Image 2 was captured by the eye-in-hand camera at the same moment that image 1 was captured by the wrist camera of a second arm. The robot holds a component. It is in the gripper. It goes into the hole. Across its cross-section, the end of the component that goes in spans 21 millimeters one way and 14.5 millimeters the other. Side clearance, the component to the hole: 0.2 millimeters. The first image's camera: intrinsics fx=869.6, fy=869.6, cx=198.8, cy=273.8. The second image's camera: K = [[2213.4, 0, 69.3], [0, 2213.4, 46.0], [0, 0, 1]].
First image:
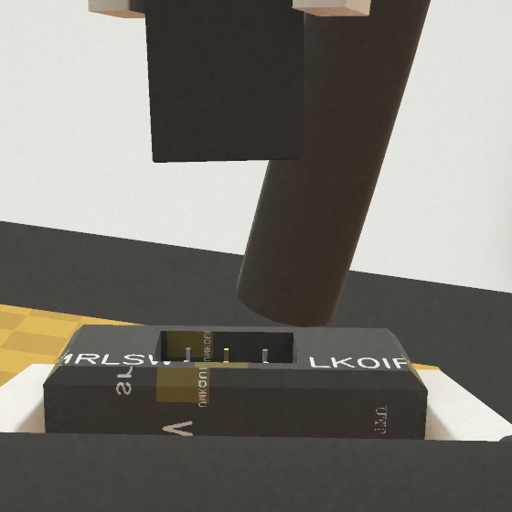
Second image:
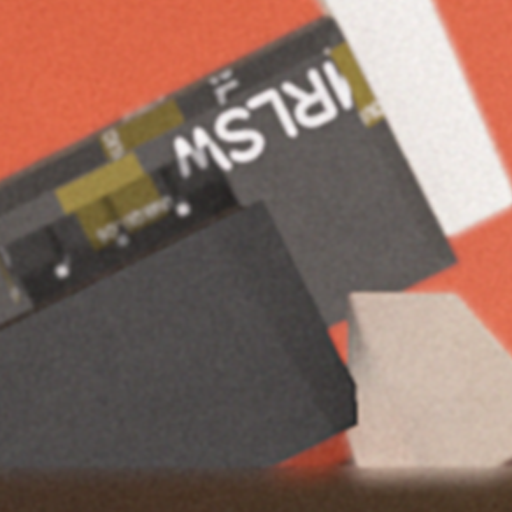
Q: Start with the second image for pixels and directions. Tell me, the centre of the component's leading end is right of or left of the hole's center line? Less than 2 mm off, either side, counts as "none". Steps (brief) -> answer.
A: Leading end at [155, 354], hole at [138, 272]
Gap along the axis ≈ 29.3 mm
Pushed straight in, it lands at [149, 296]
Its miss has a component of 11.9 px right
Scale that way ≈ 11.44 px/mm
Offset = 11.9 / 11.44 = 1.0 mm
Answer: none
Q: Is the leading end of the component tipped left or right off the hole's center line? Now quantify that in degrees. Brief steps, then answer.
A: Leading end at [155, 354]
20 mm back along its center line: [155, 378]
If it were straight, that would be at [160, 408]
The difference has a component of 4.8 px left
At about 15.33 px/mm, that's 4.8 / 15.33 = 0.3 mm
Its back end leans asin(0.3 / 20) = 1° that way, so its leading end points right
Answer: 1 degree right
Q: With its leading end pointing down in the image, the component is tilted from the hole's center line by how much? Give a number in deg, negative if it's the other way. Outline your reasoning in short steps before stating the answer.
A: Leading end at [155, 354]
20 mm back along its center line: [155, 378]
If it were straight, that would be at [160, 408]
The difference has a component of 28.8 px up in the image
At about 15.23 px/mm, that's 28.8 / 15.23 = 1.9 mm
Its back end leans asin(1.9 / 20) = 5° that way, so its leading end points down in the image
Answer: 5
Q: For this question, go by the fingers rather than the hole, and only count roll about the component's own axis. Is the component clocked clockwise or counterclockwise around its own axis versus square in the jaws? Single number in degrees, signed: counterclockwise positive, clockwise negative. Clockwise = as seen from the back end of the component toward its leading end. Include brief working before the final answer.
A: Across its leading end, its midline runs from [29, 418] to [281, 291]
Square in the fingers, that would run from [14, 355] to [297, 354]
So it's rolled about 26° counterclockwise
Answer: 26
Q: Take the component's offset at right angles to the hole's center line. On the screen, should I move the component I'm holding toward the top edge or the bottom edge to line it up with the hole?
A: top
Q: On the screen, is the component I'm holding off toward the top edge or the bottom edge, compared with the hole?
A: bottom
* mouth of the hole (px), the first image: [226, 346]
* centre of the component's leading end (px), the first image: [228, 151]
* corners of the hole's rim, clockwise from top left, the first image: [160, 330], [293, 332], [300, 363], [151, 361]
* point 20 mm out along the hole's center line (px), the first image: [227, 216]
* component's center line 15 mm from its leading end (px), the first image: [226, 46]
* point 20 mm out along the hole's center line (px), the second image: [140, 307]
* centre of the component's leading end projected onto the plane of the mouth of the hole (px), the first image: [226, 341]
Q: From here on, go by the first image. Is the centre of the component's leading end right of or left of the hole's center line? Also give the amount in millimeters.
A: 0.1 mm right
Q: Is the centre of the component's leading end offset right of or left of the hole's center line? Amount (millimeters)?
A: 0.1 mm right
